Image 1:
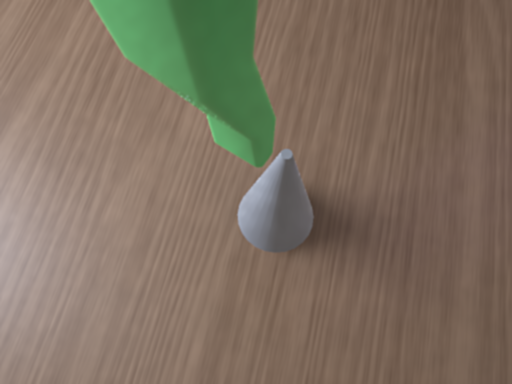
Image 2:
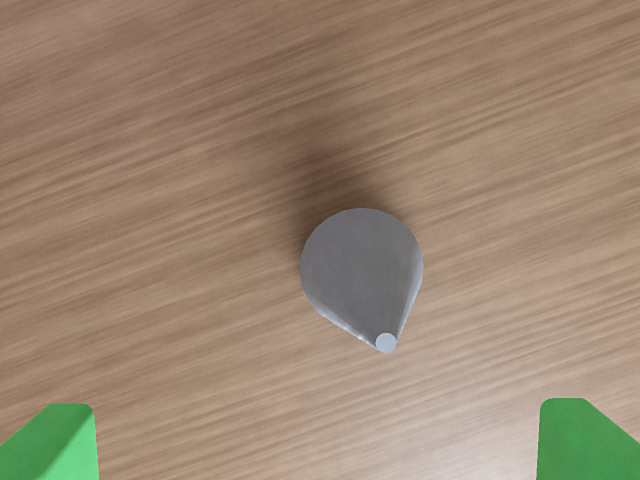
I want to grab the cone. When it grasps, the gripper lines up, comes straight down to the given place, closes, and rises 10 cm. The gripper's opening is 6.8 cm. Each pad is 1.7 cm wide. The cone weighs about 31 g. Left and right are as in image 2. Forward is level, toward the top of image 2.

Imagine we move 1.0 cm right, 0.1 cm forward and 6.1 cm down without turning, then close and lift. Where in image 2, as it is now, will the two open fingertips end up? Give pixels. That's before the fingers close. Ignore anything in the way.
(221, 327) and (494, 324)

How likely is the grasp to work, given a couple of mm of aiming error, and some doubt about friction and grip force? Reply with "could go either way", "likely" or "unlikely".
likely

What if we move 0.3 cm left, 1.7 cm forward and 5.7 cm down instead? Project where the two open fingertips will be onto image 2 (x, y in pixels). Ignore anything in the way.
(160, 268) and (446, 265)

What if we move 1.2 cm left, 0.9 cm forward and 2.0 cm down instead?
(67, 354) and (438, 350)

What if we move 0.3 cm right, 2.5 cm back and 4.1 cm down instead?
(178, 464) and (479, 461)

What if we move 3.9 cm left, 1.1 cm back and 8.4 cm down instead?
(62, 342) and (298, 340)
